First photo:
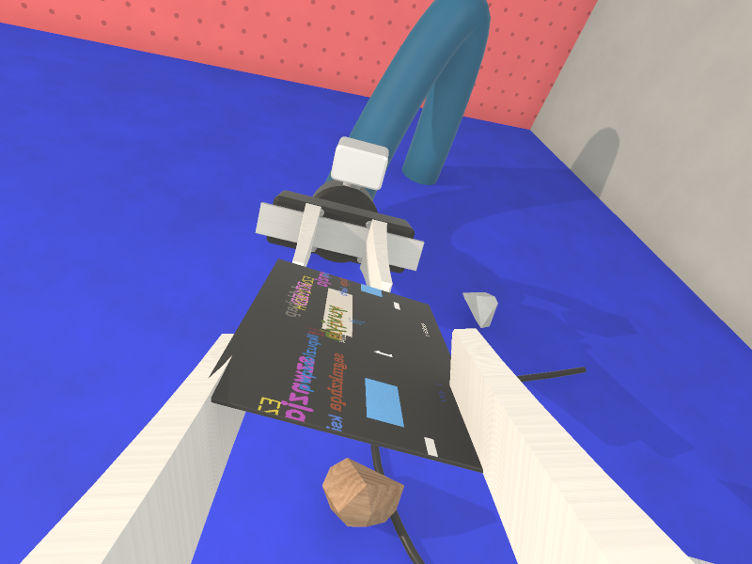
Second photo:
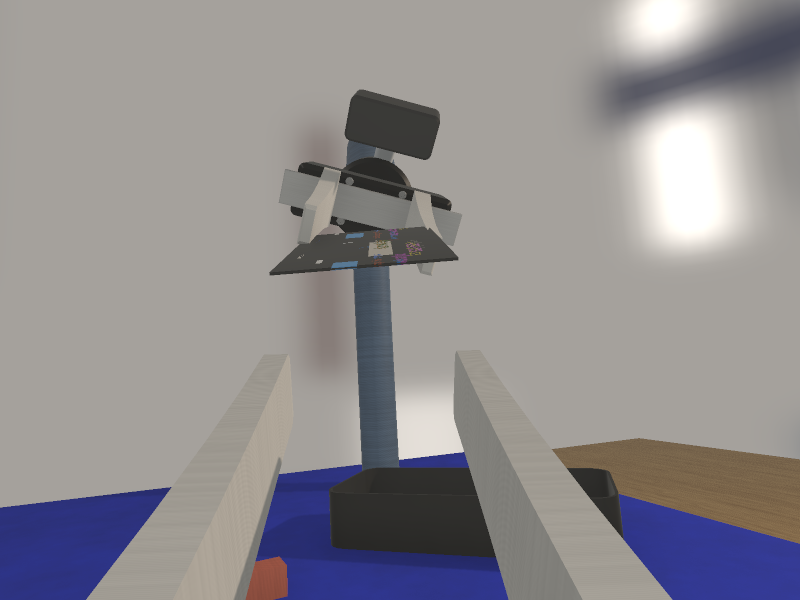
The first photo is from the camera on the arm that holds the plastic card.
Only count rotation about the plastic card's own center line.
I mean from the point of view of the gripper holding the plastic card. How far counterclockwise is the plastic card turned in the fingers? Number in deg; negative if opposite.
-19
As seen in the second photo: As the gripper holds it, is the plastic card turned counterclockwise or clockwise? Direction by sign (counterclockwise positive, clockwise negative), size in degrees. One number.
19
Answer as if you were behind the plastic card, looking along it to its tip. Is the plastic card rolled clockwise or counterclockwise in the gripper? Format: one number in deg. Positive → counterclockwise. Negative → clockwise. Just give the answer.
-19
